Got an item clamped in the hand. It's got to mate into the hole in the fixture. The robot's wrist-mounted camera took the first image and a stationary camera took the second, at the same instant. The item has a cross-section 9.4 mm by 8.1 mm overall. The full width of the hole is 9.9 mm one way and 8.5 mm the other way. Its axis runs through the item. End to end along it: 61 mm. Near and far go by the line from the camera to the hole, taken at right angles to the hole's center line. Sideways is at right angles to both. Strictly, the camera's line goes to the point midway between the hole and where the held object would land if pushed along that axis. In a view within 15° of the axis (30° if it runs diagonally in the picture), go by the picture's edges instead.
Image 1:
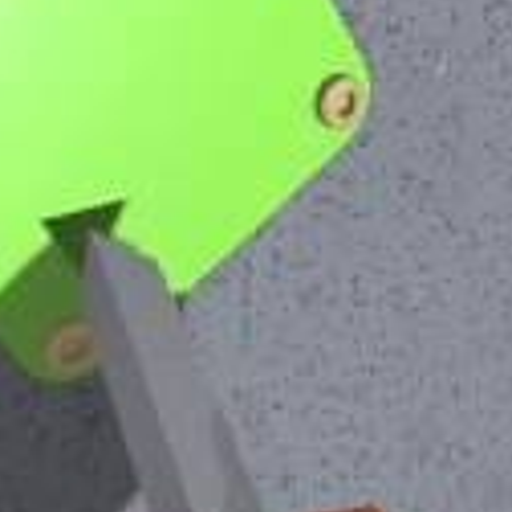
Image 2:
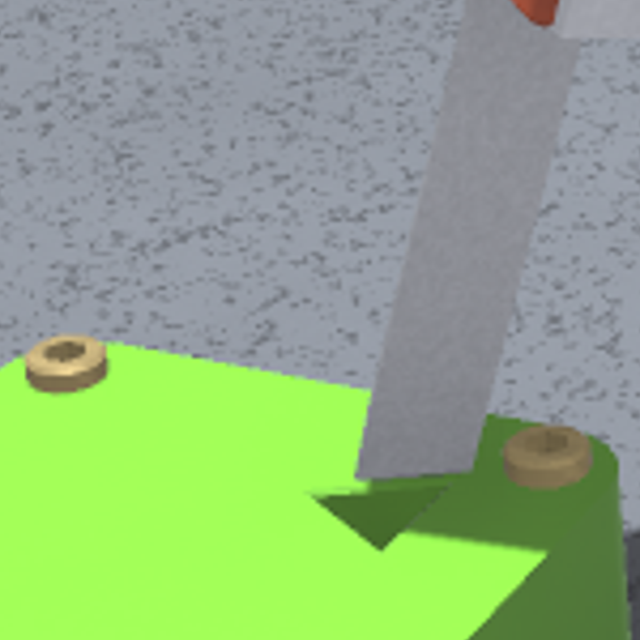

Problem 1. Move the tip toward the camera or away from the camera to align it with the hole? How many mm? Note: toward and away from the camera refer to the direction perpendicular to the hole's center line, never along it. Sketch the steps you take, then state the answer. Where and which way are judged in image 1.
Image 1: tip at (107, 260), hole at (86, 235)
Image 2: tip at (395, 461), hole at (379, 506)
Let g be the gap along the axis, d the offset away from image 1's camera, and s the offset downward in image 1
s ≈ 0.4 mm
In image 1 it looks 3.4 mm out along the axis: 0.54 g + 0.84 d = 3.4
In image 2 it looks 3.1 mm out along the axis: 0.87 g + 0.46 d - 0.2 s = 3.1
Solving: g = 2.3 mm, d = 2.6 mm
=> toward, 2.6 mm

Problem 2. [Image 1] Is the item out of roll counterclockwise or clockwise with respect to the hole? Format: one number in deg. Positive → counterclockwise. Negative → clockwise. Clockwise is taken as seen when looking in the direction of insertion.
-36

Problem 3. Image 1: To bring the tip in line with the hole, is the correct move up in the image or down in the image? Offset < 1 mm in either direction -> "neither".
neither

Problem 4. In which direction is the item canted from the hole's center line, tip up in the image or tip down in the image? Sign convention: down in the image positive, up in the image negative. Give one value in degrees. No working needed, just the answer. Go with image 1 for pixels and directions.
-17
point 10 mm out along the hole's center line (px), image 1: (126, 271)
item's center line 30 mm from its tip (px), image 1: (184, 466)
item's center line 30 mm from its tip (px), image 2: (486, 92)
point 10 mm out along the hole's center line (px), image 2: (367, 382)
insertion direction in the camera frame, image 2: [0.06, 0.90, 0.43]
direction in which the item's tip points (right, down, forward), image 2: [-0.23, 0.86, 0.45]
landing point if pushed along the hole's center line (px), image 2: (398, 488)
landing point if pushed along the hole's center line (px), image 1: (99, 252)

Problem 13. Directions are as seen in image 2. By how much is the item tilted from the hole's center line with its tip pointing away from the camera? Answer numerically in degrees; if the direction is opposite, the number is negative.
4

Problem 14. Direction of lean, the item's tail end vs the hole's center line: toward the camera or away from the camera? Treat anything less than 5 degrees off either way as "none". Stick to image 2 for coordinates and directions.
none
